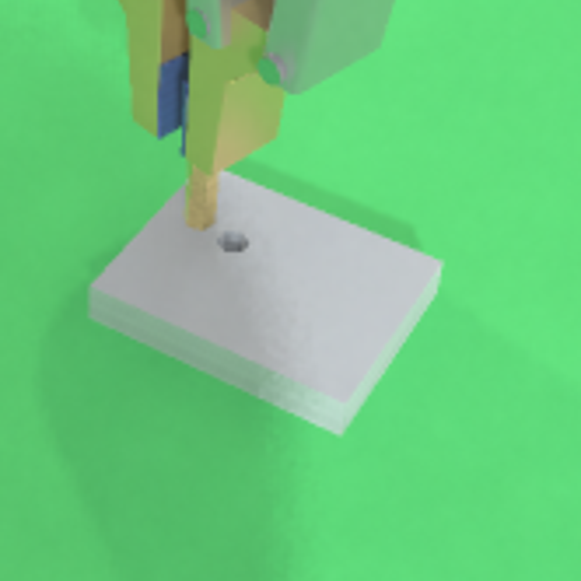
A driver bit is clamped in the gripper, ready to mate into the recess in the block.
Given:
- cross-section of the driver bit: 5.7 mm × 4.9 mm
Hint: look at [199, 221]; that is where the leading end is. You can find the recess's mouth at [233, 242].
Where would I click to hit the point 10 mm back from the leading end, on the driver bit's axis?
[202, 178]
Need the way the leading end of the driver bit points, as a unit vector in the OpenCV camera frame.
[-0.07, 0.76, 0.65]
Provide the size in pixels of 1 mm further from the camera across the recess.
4.0
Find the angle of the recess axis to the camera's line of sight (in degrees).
46.2°
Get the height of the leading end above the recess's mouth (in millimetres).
1.7 mm
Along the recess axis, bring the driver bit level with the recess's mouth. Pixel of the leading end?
[199, 228]
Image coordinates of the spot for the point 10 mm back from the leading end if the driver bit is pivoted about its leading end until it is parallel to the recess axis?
[201, 178]
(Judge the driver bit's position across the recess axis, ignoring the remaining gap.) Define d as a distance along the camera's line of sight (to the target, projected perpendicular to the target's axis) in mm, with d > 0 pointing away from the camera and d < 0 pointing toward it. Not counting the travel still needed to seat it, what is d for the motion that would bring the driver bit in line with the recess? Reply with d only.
-2.9
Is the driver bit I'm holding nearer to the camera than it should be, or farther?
It's farther than it should be.
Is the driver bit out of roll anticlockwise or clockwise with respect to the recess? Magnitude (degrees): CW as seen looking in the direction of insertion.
Unclear from this view: somewhere between 28.0° clockwise and 9.0° anticlockwise. I'd look again from closer, or from another side.
